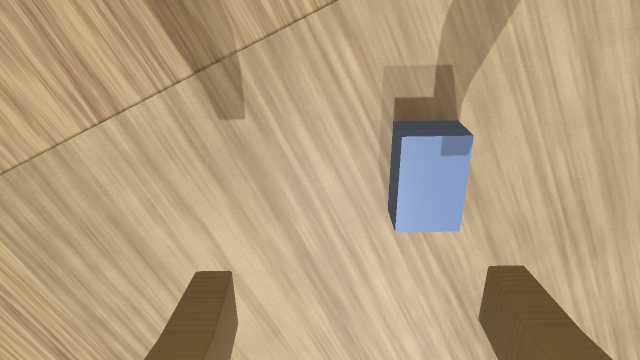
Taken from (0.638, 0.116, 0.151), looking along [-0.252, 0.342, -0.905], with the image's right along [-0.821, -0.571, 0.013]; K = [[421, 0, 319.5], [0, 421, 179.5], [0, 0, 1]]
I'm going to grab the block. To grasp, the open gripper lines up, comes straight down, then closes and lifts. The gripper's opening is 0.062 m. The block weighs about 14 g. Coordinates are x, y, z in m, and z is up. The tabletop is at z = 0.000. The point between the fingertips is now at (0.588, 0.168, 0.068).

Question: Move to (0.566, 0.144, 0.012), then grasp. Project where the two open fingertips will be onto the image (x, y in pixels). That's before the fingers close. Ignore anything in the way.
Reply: (347, 177) and (517, 174)

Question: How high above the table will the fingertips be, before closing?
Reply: 0.012 m

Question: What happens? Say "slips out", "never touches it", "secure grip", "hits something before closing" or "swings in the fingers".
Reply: secure grip
